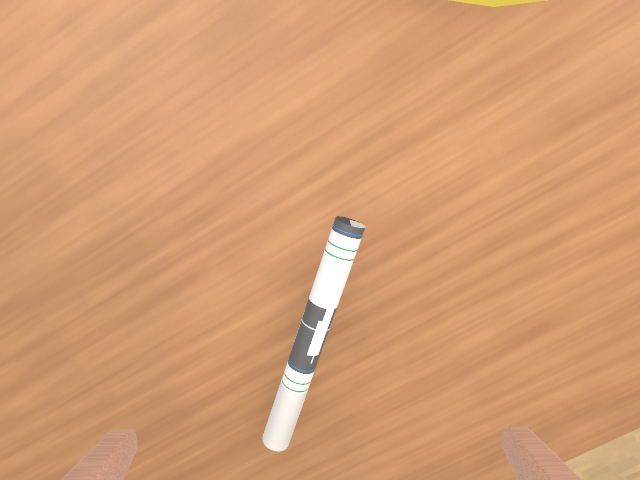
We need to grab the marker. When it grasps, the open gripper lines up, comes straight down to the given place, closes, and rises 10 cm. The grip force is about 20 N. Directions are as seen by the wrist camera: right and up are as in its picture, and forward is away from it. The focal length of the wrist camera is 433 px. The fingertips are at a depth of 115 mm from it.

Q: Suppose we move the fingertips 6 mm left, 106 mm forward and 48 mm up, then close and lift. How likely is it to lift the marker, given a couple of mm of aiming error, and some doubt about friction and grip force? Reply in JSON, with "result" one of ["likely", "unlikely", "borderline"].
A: {"result": "borderline"}

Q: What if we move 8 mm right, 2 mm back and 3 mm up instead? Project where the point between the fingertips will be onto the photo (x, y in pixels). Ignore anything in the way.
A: [351, 429]
